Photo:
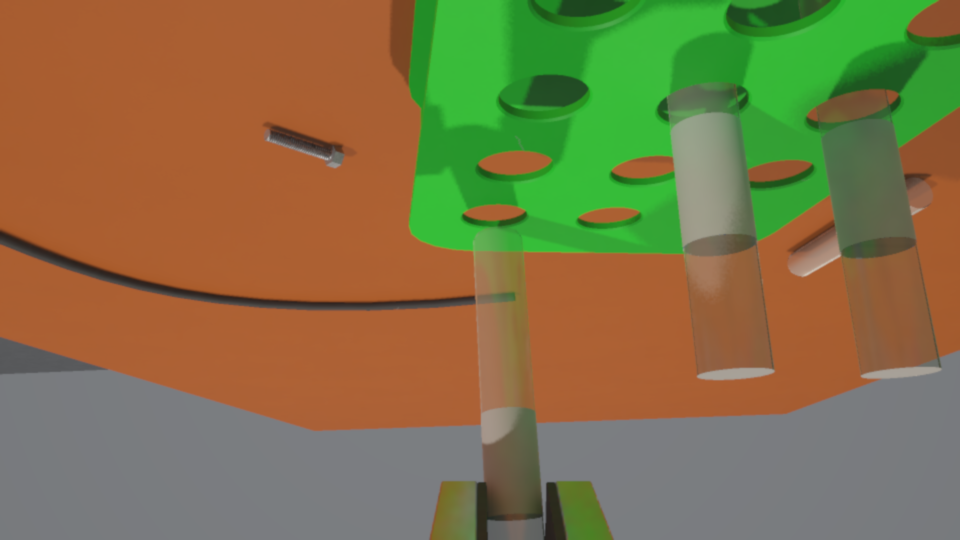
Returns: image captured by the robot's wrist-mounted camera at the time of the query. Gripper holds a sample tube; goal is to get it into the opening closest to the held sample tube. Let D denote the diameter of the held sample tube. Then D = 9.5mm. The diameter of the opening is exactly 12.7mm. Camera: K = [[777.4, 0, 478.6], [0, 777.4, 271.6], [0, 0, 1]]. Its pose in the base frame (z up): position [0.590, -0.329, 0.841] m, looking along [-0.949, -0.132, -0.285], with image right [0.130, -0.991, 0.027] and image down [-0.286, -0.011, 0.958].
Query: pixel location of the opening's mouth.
(494, 217)
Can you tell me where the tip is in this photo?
(497, 236)
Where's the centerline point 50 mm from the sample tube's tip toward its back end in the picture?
(513, 504)
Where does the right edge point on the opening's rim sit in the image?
(527, 216)
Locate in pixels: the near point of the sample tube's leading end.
(497, 226)
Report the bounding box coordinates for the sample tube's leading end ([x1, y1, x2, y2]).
[475, 226, 519, 246]
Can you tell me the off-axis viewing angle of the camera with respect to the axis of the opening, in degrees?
69°
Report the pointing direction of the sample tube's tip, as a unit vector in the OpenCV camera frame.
[-0.04, -0.91, 0.41]
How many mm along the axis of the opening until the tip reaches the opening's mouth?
4 mm
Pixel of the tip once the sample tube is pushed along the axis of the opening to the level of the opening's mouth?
(496, 217)
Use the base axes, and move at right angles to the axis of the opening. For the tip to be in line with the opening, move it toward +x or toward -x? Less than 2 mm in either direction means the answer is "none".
none
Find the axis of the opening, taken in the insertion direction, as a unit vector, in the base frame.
[0.00, 0.00, -1.00]
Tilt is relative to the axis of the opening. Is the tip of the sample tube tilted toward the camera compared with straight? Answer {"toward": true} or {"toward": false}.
{"toward": false}
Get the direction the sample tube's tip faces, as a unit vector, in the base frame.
[-0.13, 0.00, -0.99]
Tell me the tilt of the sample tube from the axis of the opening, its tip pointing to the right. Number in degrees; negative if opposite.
-1
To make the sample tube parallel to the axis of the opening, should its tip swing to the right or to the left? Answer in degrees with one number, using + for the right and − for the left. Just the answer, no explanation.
1
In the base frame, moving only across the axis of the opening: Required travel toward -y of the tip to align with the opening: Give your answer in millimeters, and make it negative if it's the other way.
0
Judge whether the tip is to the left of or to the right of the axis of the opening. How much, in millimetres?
0 mm
